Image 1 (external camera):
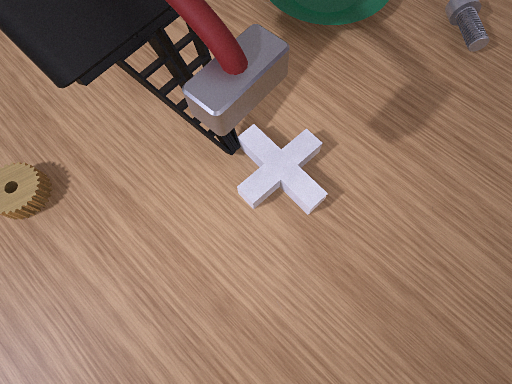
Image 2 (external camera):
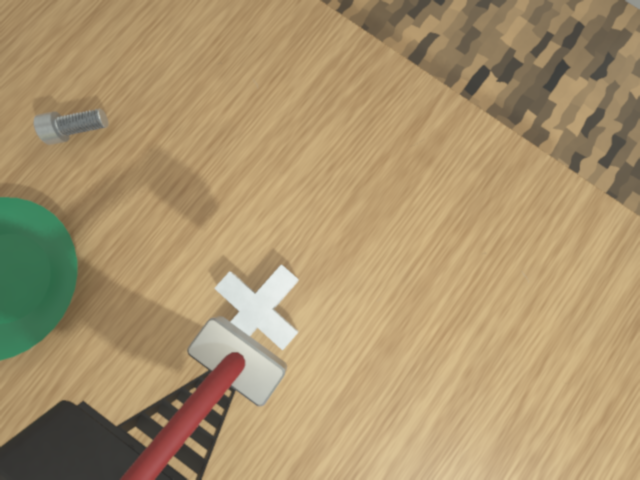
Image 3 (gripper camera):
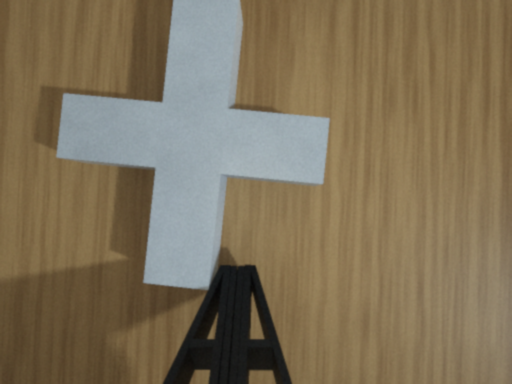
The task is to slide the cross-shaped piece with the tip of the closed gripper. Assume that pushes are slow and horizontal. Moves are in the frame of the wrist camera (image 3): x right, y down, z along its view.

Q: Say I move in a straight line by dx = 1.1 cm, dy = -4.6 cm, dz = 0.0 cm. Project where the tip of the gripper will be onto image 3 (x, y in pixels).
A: [268, 146]

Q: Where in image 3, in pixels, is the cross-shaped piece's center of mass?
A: [197, 142]

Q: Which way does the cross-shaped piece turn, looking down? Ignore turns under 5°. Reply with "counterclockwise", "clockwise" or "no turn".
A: counterclockwise

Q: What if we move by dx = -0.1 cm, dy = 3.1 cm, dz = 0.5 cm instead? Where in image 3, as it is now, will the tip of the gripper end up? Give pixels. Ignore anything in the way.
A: [237, 356]

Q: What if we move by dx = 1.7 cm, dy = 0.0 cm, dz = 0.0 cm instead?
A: [286, 275]

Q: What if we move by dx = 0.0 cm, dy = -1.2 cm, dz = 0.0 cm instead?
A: [238, 240]
